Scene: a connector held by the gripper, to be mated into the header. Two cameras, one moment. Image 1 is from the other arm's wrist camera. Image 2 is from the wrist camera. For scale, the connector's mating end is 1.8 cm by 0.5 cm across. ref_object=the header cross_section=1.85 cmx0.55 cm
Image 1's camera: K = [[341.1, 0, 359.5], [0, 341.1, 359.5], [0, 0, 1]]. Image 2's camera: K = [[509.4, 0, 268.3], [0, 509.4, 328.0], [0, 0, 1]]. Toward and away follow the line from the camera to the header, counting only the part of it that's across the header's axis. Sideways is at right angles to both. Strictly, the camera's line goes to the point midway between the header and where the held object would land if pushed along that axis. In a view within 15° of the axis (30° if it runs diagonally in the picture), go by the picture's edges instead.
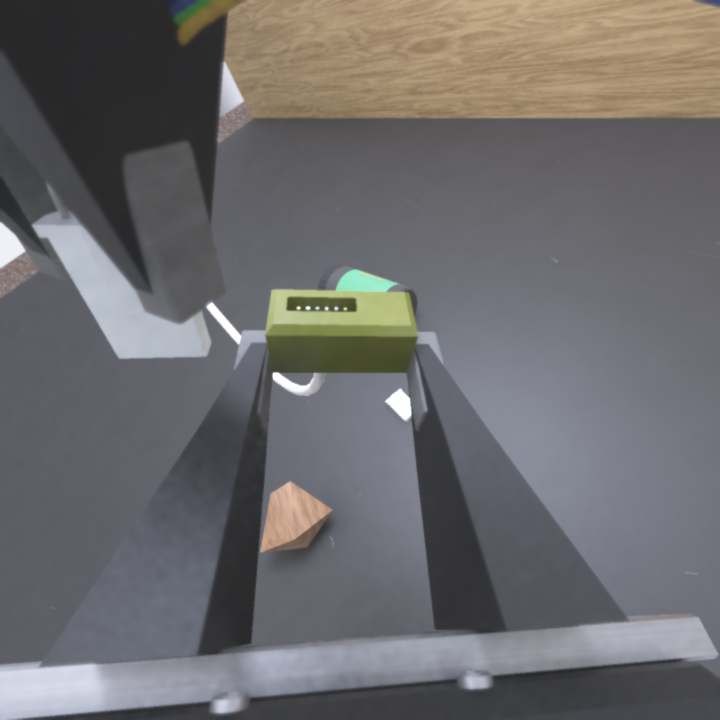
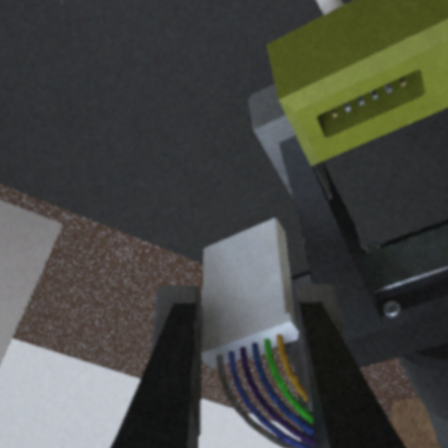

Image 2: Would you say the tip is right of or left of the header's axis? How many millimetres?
left, 29 mm
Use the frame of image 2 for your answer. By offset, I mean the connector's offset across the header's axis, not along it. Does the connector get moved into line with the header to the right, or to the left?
right
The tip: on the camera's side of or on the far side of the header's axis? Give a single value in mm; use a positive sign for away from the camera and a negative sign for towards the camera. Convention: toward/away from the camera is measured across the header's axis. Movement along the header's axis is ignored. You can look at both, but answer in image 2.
24
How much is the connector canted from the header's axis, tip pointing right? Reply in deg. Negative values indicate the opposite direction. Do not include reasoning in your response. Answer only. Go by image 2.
2
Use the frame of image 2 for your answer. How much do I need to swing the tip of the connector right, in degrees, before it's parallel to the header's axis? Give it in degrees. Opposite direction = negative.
-2
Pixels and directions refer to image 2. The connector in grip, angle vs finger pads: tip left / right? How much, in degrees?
0°
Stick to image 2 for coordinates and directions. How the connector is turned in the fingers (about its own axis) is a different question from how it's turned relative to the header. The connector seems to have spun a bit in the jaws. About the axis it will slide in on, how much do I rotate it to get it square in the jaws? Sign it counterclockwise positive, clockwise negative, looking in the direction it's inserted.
-30°
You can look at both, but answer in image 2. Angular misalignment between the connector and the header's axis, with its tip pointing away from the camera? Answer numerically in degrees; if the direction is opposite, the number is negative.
8
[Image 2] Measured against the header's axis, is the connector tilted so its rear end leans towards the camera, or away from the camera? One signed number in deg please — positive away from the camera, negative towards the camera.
-8
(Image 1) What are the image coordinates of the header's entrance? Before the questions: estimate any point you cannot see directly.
[322, 304]
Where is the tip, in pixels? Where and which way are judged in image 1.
[166, 350]
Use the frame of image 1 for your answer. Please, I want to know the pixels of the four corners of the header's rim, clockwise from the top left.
[287, 296], [356, 297], [357, 312], [285, 311]
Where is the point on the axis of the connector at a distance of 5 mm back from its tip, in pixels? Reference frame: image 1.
[159, 333]
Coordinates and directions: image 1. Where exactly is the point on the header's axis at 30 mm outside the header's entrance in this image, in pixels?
[320, 191]
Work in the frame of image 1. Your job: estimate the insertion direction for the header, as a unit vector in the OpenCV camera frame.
[-0.08, 0.61, 0.79]
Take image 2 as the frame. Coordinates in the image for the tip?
[243, 240]
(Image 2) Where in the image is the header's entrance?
[370, 105]
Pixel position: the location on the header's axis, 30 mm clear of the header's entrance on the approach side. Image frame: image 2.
[417, 238]
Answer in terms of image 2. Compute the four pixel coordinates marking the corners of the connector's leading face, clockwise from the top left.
[202, 247], [275, 216], [285, 232], [214, 261]
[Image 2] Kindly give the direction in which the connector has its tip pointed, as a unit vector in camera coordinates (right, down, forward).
[-0.06, -0.79, 0.61]
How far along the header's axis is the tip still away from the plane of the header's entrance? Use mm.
2 mm
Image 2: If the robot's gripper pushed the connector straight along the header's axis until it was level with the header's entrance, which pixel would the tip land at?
[242, 233]
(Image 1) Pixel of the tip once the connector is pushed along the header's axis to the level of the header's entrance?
[170, 356]
